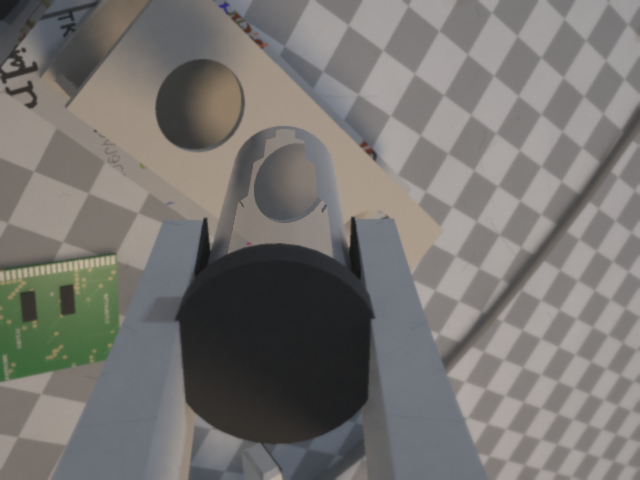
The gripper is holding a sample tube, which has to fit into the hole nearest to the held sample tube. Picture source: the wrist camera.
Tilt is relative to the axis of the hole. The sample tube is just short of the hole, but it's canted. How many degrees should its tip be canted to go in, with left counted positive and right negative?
+27°
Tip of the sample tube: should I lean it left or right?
Left.
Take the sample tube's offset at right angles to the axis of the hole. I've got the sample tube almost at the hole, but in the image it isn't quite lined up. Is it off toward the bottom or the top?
bottom
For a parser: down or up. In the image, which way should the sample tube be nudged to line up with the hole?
up
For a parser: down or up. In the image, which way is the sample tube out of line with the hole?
down
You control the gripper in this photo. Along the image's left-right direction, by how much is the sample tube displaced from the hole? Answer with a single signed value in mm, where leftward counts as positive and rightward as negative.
-5 mm
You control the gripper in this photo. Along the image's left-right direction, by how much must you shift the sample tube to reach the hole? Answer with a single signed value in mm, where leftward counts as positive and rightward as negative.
+5 mm
